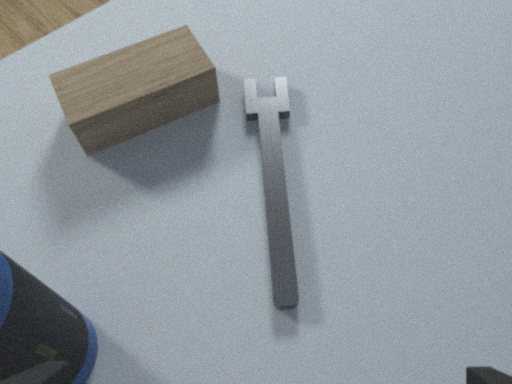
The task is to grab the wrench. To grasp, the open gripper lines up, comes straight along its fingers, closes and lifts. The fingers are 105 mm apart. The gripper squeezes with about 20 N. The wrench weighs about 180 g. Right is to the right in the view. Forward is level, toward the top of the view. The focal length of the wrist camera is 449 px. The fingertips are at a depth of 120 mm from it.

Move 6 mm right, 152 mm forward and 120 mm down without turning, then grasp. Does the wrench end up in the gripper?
Yes
